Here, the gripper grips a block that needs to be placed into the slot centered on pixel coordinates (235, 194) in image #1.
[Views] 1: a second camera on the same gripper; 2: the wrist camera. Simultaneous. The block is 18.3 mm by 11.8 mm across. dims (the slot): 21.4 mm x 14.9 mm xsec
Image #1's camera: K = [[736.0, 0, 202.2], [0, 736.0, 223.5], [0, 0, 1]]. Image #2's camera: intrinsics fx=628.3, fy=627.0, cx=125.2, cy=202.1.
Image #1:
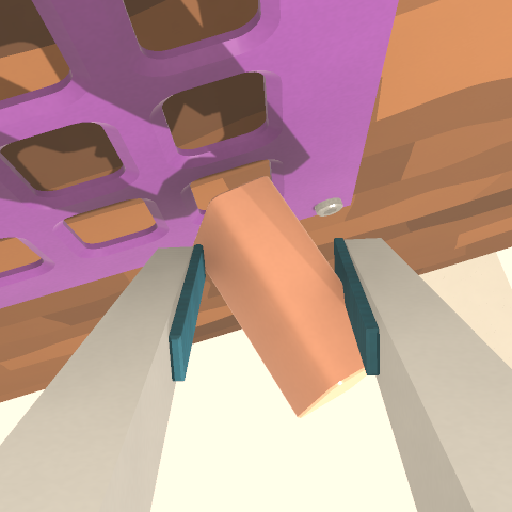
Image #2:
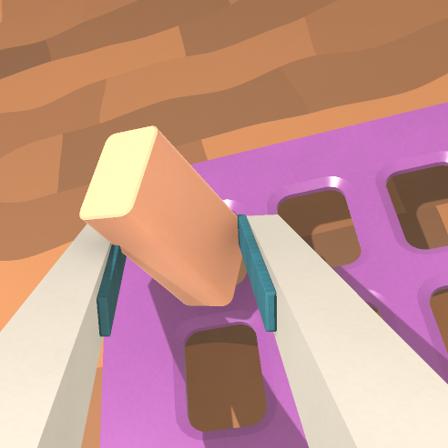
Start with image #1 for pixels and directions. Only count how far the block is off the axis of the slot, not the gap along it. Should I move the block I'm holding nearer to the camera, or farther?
I should move it farther.

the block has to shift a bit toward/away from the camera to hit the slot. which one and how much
away, 10.3 mm

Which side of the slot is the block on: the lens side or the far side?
the lens side

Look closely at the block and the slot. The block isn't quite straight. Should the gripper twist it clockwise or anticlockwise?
anticlockwise

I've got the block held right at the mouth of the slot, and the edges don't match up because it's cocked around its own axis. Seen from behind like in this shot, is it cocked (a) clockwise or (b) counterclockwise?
a

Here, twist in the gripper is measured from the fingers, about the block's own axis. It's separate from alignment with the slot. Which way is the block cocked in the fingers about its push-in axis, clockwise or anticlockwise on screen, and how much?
clockwise, 19°

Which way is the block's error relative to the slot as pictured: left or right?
Left

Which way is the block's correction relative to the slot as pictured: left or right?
Right

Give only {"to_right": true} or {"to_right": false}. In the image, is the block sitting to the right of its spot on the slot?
{"to_right": false}

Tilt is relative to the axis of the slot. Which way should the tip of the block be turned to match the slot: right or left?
Right
